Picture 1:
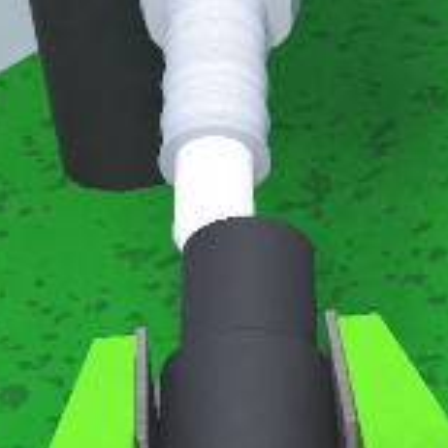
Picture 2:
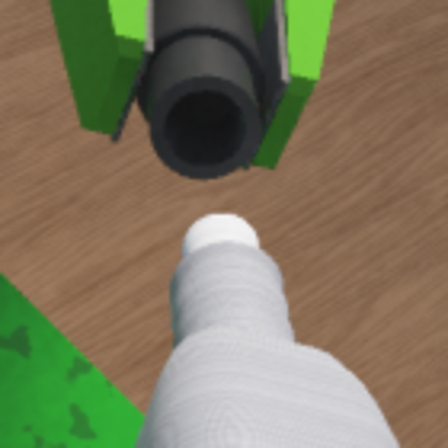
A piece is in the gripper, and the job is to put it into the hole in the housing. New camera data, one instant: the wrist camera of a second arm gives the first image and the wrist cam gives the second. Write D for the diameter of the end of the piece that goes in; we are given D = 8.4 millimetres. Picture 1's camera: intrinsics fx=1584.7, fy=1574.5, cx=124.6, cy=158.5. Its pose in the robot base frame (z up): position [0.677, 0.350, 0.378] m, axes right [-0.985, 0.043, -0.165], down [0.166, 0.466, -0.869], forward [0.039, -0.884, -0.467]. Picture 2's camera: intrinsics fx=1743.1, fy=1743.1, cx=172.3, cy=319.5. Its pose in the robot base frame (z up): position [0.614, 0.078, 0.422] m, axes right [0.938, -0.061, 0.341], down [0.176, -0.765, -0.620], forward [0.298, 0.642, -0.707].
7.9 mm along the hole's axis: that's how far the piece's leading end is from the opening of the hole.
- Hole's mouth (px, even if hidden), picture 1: (247, 256)
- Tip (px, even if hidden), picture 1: (213, 252)
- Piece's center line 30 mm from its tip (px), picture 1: (215, 50)
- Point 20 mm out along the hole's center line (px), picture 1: (247, 104)
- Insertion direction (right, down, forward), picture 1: [-0.05, 0.76, -0.65]
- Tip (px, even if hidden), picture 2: (219, 240)
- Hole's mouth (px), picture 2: (204, 128)
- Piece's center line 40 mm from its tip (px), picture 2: (245, 430)
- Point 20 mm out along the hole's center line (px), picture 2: (214, 200)
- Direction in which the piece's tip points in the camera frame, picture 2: [-0.04, -0.48, 0.88]
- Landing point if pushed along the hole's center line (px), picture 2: (215, 211)
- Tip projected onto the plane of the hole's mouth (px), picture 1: (212, 315)
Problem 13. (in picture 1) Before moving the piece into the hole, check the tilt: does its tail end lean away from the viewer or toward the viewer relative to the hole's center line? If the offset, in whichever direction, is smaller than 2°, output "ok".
ok
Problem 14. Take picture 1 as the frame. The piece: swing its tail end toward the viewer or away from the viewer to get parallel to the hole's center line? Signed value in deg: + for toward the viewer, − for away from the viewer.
0
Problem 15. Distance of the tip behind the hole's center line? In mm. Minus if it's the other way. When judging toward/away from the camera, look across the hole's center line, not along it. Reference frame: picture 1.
9.8
